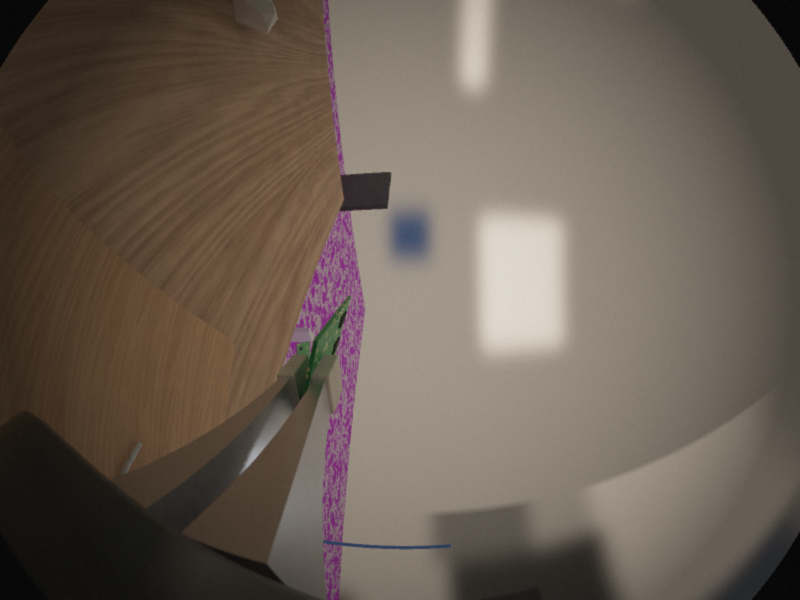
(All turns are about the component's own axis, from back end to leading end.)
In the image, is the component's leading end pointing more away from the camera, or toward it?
away
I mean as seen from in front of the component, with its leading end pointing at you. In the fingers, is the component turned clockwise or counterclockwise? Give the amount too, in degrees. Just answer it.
counterclockwise, 19 degrees
